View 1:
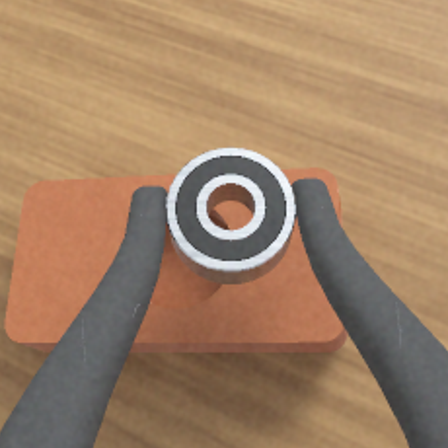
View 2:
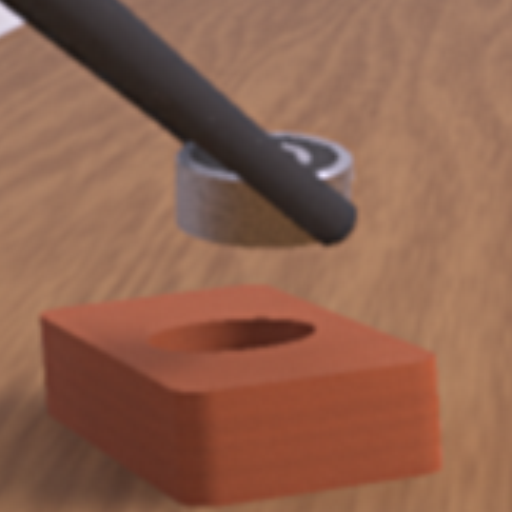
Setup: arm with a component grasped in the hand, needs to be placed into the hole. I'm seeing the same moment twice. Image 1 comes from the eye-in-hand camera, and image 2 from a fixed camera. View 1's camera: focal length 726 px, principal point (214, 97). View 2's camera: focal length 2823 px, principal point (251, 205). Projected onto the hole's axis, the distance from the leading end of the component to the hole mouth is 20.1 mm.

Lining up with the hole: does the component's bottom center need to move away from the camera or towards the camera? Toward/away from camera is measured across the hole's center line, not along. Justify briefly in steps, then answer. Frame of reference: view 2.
View 2: bottom at (262, 221), hole at (231, 334)
View 1: bottom at (230, 222), hole at (179, 252)
Let g be the gap along the axis, d the offset away from view 2's camera, and s the offset to the right in view 2
s ≈ 6.1 mm
In view 2 it looks 16.9 mm out along the axis: 0.98 g + 0.19 d = 16.9
In view 1 it looks -3.3 mm out along the axis: 0.35 g + 0.84 d + 0.42 s = -3.3
Solving: g = 20.2 mm, d = -15.4 mm
Answer: away
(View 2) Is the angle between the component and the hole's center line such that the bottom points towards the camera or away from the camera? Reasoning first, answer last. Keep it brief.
If it were straight, the component would be seen about 82° from end-on
It's seen about 72° from end-on
Its top leans 82 - 72 = 10° towards the camera, so its bottom points away from the camera
Answer: away
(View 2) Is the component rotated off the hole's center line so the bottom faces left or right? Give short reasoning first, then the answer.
Bottom at (262, 221)
10 mm back along its center line: (264, 158)
If it were straight, that would be at (258, 156)
The difference has a component of 5.6 px right
At about 6.58 px/mm, that's 5.6 / 6.58 = 0.9 mm
Its top leans asin(0.9 / 10) = 5° that way, so its bottom points left
Answer: left
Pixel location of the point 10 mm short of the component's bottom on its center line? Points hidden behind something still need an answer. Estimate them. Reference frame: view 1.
(230, 207)
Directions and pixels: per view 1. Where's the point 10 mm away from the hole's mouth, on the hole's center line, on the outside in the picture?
(168, 241)
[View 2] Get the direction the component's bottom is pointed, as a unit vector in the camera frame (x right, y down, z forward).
[-0.02, 0.95, 0.30]
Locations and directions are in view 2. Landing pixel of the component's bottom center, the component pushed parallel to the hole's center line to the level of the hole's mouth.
(271, 350)
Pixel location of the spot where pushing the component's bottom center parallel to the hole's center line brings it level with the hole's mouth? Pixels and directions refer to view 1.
(245, 247)
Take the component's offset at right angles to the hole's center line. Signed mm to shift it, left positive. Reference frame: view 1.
16.5 mm
